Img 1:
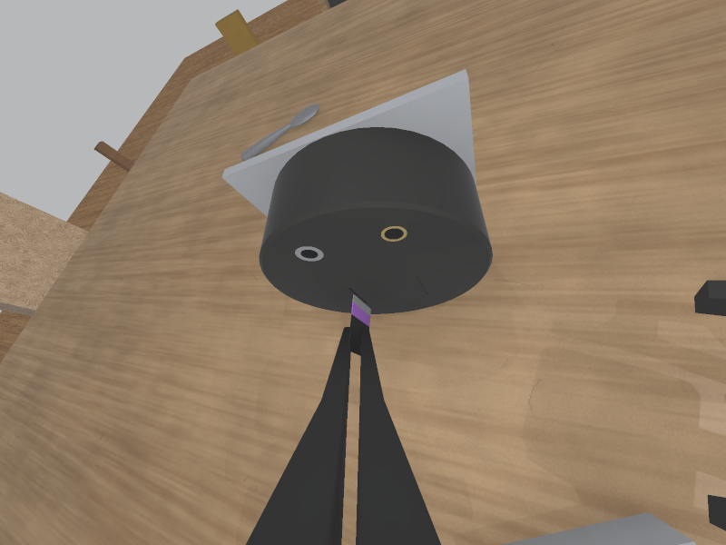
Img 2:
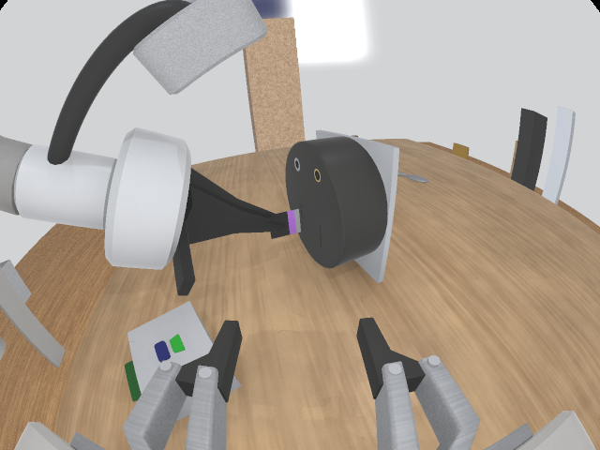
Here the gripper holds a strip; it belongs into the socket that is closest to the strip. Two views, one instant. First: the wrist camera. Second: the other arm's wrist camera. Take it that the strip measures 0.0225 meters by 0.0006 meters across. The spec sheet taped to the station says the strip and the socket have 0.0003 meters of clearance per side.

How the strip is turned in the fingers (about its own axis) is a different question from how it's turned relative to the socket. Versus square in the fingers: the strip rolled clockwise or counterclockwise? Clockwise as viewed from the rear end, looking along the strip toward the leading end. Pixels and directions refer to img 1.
counterclockwise

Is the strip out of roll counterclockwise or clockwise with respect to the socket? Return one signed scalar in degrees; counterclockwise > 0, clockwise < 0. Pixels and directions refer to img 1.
-1

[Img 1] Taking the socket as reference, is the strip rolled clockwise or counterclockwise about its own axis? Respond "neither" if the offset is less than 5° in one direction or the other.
neither

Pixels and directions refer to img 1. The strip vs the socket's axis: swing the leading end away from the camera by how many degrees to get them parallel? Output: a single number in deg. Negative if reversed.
2

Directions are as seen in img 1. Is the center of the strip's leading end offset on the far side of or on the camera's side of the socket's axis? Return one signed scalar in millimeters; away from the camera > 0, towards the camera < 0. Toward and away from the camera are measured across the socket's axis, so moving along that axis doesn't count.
1.2

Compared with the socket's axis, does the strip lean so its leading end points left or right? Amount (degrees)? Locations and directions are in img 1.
5° right

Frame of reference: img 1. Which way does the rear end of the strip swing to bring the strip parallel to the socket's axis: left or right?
right
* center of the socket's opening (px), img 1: (358, 296)
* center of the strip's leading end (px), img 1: (362, 302)
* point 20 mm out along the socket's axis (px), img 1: (358, 334)
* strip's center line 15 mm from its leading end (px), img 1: (360, 331)
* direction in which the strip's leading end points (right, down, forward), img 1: [0.08, -0.90, 0.43]
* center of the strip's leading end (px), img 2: (299, 220)
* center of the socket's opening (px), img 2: (301, 217)
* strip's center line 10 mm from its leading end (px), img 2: (288, 223)
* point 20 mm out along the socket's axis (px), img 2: (279, 223)
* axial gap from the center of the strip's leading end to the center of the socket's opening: 2.7 mm
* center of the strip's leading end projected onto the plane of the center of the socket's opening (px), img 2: (302, 219)
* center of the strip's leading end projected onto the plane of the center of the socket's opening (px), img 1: (362, 297)

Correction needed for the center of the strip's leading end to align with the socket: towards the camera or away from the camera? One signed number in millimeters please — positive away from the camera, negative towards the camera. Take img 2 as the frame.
0.4
